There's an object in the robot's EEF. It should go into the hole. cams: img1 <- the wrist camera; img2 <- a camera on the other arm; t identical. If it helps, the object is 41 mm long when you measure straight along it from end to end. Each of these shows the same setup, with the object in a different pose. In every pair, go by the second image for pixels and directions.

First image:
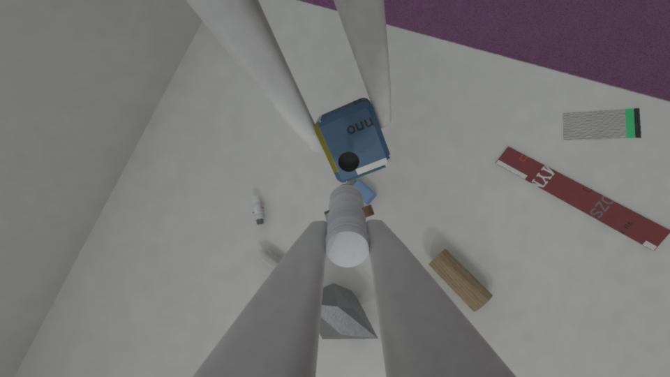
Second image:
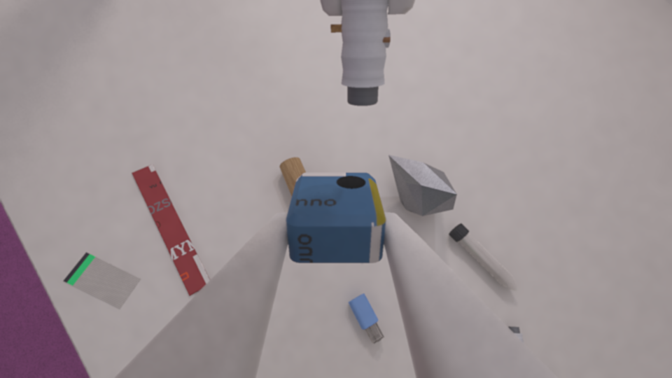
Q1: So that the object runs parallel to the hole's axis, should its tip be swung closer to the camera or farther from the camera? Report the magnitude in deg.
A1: 2 deg closer
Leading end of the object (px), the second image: [362, 102]
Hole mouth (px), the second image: [351, 182]

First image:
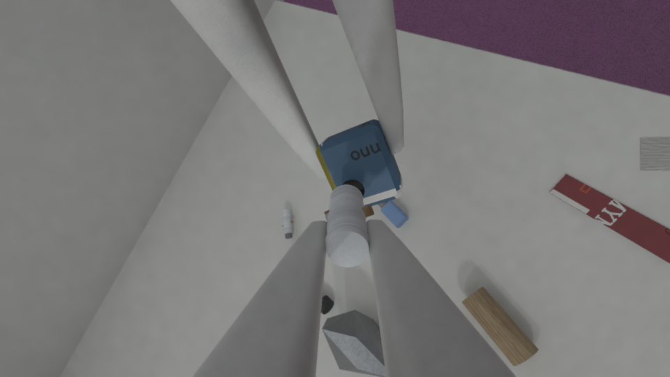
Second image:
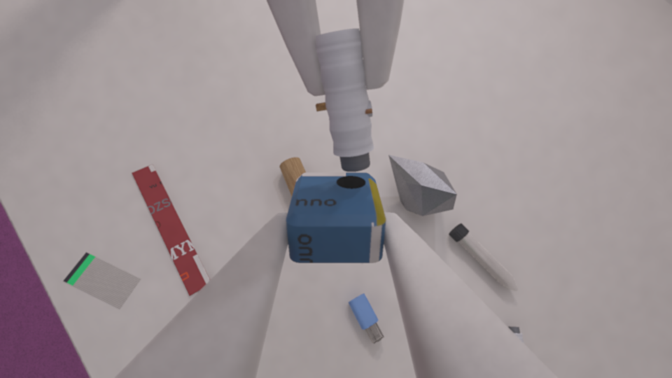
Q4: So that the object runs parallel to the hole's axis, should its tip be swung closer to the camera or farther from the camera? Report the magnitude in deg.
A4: 3 deg farther
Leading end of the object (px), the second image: [355, 166]
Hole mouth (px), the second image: [351, 182]

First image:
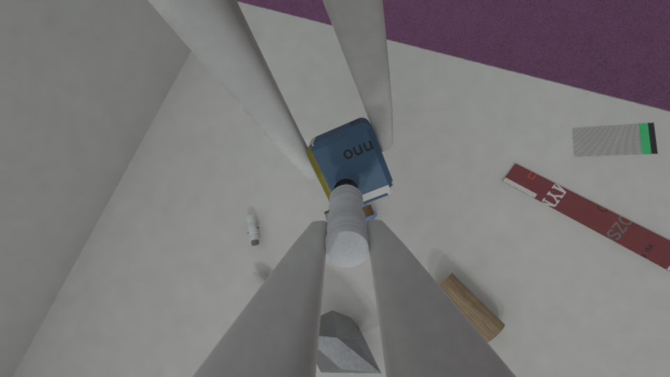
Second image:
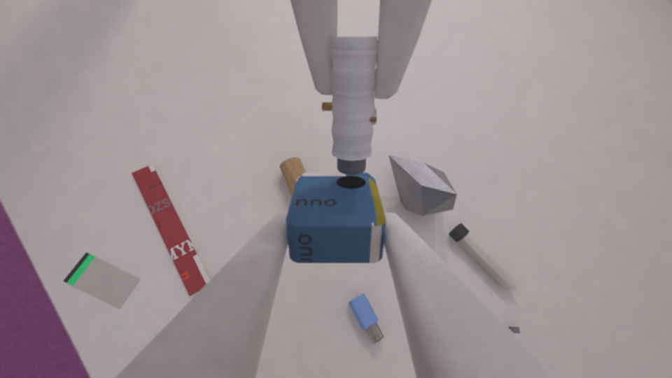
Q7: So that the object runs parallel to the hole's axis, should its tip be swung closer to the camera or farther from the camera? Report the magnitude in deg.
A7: 0 deg
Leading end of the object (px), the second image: [351, 169]
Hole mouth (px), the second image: [351, 182]

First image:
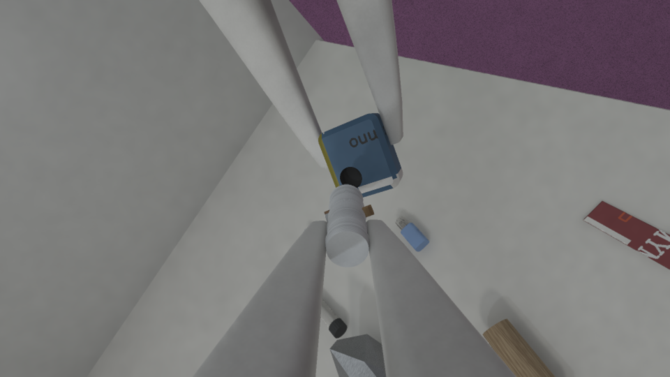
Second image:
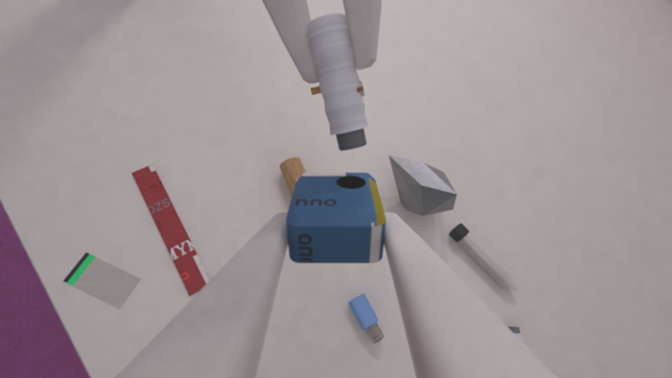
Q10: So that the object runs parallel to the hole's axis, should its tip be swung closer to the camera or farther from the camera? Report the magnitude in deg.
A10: 13 deg farther
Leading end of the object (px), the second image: [353, 147]
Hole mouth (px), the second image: [351, 182]
